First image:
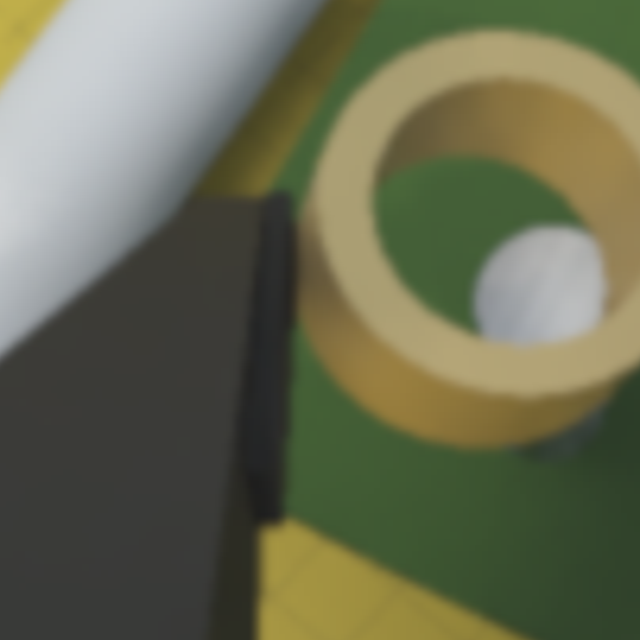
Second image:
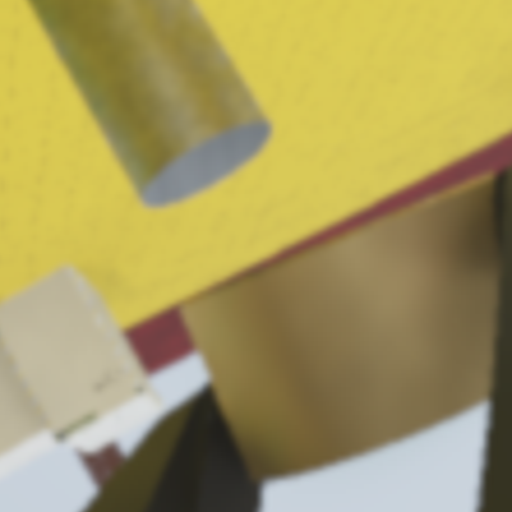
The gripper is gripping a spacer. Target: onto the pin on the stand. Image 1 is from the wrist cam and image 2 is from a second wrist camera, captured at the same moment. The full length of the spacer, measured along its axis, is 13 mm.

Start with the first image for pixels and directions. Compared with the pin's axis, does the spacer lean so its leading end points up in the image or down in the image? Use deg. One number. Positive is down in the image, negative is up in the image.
7
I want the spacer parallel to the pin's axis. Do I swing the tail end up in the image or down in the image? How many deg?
7 degrees down
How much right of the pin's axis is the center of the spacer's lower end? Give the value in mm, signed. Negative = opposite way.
-5
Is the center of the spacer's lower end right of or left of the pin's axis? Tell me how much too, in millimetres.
5 mm left
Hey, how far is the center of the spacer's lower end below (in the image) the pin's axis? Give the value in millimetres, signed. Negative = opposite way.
0
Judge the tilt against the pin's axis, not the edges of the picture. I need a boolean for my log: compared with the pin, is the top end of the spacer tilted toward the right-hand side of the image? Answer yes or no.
yes
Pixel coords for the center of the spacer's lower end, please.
(473, 275)
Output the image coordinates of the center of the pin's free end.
(554, 302)
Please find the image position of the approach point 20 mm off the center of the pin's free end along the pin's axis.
(559, 242)
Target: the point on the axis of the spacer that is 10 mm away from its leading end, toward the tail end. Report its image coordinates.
(505, 225)
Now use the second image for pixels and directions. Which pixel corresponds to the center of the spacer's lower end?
(337, 238)
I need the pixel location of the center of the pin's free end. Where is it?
(207, 165)
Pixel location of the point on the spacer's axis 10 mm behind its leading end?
(393, 370)
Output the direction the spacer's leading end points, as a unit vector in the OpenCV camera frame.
[-0.39, -0.91, 0.12]
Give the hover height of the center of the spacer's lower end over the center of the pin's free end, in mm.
10
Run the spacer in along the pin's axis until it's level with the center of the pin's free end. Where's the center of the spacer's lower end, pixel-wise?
(264, 122)
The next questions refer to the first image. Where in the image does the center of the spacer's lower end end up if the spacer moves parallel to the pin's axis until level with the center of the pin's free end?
(476, 303)
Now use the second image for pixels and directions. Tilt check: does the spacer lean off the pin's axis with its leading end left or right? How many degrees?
9 degrees right
